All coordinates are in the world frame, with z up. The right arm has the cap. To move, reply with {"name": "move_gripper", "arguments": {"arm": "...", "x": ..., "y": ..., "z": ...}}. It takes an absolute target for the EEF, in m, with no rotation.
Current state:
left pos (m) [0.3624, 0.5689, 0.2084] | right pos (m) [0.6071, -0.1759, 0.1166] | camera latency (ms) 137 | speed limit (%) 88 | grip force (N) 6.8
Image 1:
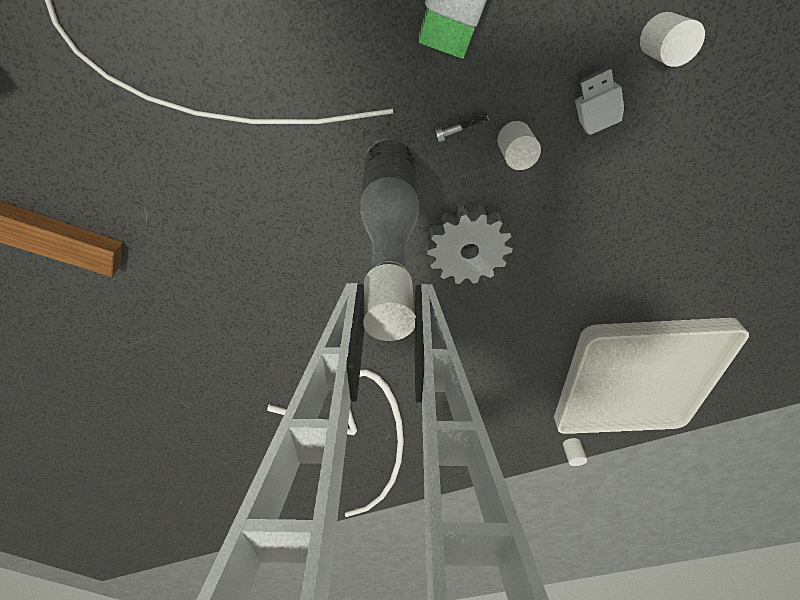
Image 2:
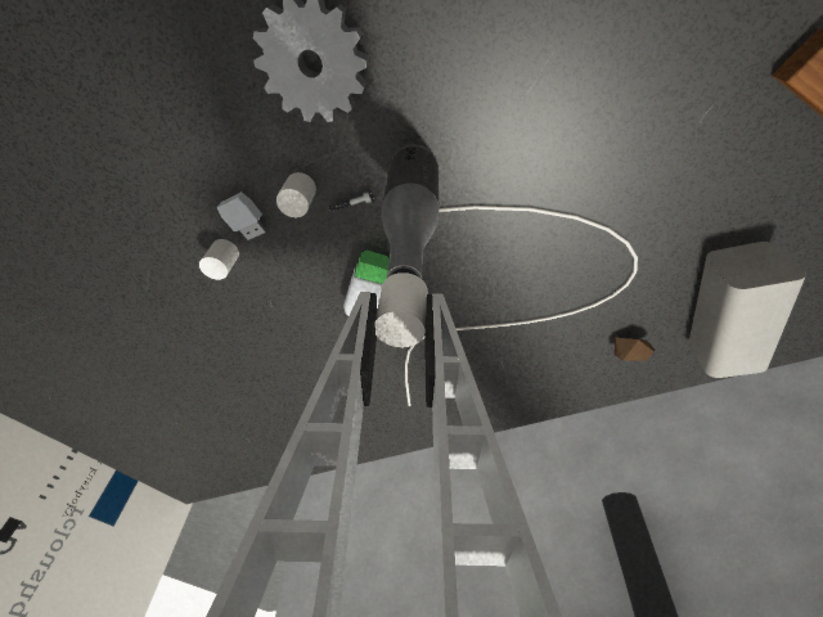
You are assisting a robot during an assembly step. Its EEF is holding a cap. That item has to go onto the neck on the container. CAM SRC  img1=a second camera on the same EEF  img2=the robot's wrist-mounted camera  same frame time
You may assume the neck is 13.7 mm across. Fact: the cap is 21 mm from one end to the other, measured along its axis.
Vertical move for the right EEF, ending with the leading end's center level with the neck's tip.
{"name": "move_gripper", "arguments": {"arm": "right", "x": 0.6071, "y": -0.1759, "z": 0.1115}}
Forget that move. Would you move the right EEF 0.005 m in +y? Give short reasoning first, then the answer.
Now at [0.6071, -0.1759, 0.1166]
Move by [0.0000, 0.0050, 0.0000]
x: 0.6071 + 0.0000 = 0.6071
y: -0.1759 + 0.0050 = -0.1709
z: 0.1166 + 0.0000 = 0.1166
Answer: {"name": "move_gripper", "arguments": {"arm": "right", "x": 0.6071, "y": -0.1709, "z": 0.1166}}
